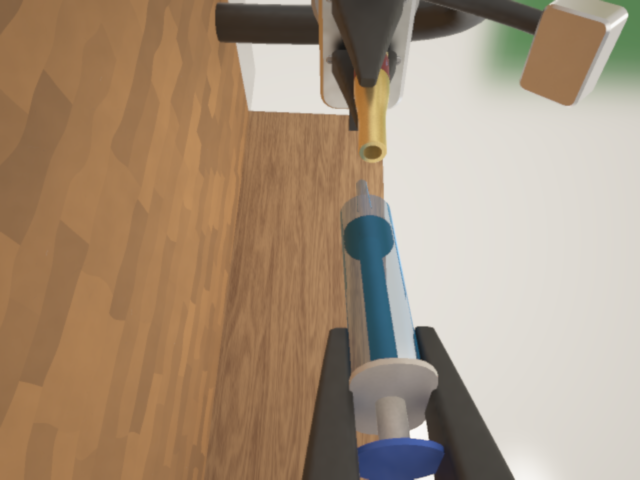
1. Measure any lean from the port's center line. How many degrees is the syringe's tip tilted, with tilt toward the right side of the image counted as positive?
-5°

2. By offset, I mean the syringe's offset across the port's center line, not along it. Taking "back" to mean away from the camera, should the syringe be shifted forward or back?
forward

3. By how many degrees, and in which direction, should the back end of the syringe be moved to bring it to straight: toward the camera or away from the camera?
9°, away from the camera

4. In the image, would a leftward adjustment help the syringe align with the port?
No
